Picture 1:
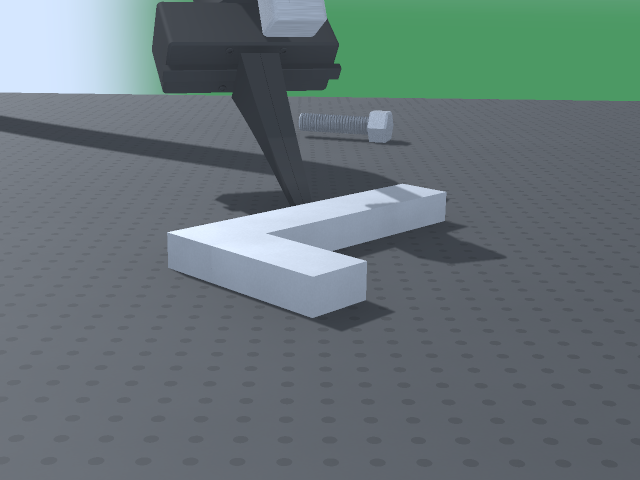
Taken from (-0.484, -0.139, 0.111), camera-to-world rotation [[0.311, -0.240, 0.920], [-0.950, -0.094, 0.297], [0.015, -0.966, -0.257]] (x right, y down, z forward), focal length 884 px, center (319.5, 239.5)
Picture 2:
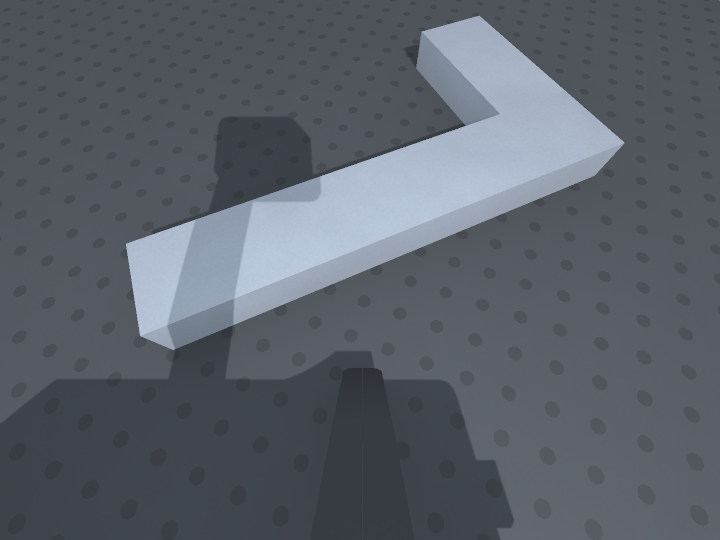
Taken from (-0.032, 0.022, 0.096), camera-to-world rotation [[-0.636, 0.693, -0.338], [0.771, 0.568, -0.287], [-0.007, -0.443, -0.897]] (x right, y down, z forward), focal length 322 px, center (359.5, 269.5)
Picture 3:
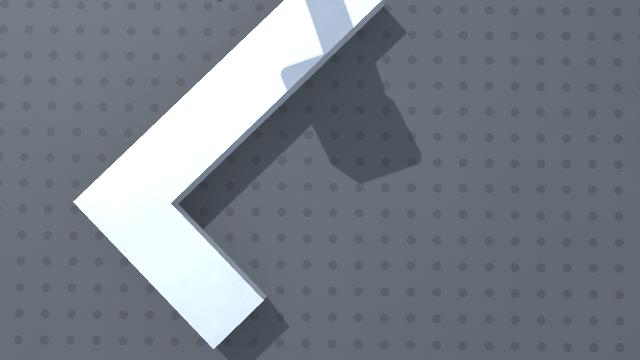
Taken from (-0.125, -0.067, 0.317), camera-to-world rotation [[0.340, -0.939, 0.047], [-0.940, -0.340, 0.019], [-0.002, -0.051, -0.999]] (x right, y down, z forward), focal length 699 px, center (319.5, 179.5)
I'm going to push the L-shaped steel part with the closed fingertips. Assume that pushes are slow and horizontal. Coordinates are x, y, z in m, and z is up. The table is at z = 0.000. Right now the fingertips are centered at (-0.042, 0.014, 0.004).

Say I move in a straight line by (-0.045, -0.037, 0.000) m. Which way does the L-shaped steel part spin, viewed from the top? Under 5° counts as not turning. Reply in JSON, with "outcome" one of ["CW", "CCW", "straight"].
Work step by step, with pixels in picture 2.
The push goes from (362, 374) to (362, 202).
In picture 2, it goes mostly up.
The center of mass is at (421, 165). Projected to the push's height, it's at (419, 172).
The push's line passes left of the center of mass.
Pushing up, left of the center of mass, turns it clockwise.
Answer: {"outcome": "CW"}

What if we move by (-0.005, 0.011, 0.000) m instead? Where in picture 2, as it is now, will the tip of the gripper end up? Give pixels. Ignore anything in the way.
(404, 386)

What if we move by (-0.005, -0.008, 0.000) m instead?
(353, 342)

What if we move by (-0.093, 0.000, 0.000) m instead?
(522, 172)

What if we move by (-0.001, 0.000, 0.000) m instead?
(364, 372)

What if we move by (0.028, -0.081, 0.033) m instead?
(4, 212)
